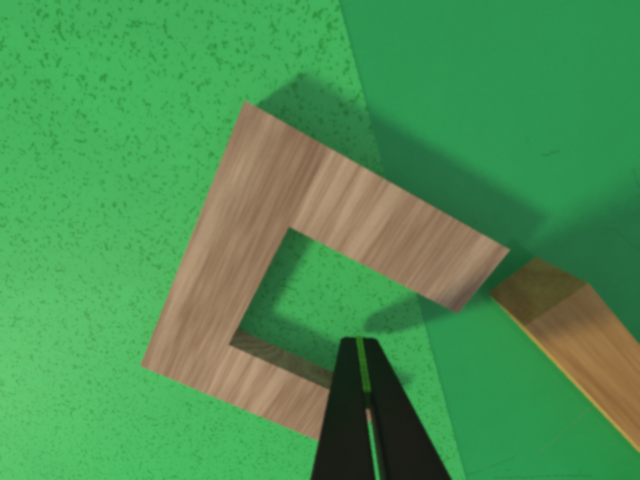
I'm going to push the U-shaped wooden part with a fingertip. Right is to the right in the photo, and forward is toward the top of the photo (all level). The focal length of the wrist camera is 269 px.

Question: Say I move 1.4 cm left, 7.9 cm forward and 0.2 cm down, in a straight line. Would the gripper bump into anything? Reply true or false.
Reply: true

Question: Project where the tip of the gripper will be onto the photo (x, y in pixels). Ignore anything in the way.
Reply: (327, 139)

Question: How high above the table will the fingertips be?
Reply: 0.4 cm

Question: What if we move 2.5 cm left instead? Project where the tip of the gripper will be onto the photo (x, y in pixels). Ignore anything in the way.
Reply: (298, 342)
